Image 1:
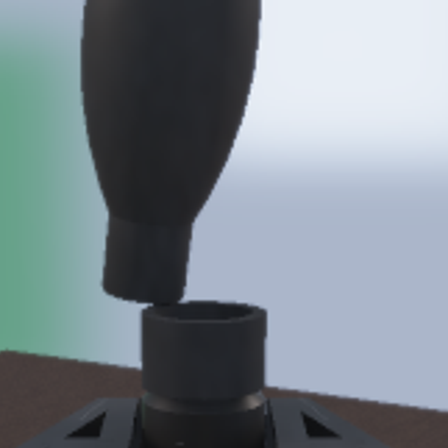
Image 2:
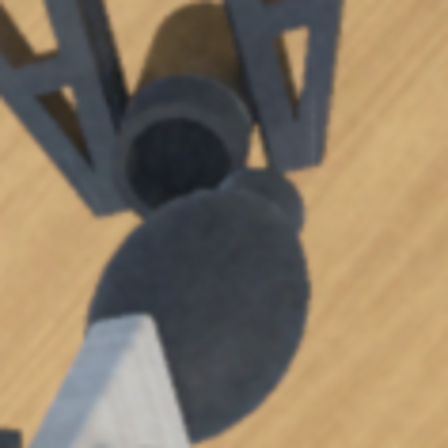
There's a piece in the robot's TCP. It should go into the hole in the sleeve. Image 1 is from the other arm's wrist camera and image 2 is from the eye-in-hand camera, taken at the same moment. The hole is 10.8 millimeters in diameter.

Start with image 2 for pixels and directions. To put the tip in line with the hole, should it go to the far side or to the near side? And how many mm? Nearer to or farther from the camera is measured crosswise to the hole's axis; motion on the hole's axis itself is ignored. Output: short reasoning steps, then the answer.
Image 2: tip at [260, 209], hole at [178, 168]
Image 1: tip at [142, 293], hole at [203, 311]
Let g be the gap along the axis, d the offset away from image 2's camera, and s the offset to the right in image 2
s ≈ 8.9 mm
In image 2 it looks 2.0 mm out along the axis: 0.36 g + 0.93 d - 0.06 s = 2.0
In image 1 it looks 2.0 mm out along the axis: 0.98 g + 0.16 d + 0.08 s = 2.0
Solving: g = 0.9 mm, d = 2.4 mm
=> 2.4 mm to the near side
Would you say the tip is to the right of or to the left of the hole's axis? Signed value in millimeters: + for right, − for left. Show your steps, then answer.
Tip at [260, 209], hole at [178, 168]
Gap along the axis ≈ 1.0 mm
Pushed straight in, it lands at [260, 206]
Its miss has a component of 88.0 px right
Scale that way ≈ 9.91 px/mm
Offset = 88.0 / 9.91 = 8.9 mm
=> 8.9
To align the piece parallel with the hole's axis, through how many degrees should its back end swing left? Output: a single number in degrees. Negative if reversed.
-8
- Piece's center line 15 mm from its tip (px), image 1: [157, 159]
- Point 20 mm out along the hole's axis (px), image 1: [203, 119]
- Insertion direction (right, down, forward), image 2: [0.06, -0.33, 0.94]
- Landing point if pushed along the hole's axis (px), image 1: [143, 302]
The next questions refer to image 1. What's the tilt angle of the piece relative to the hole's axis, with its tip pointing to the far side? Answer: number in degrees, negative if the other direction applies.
5
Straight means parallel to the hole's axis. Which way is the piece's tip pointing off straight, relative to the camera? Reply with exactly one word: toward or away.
away
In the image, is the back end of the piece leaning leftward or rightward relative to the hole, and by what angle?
Rightward, 7°
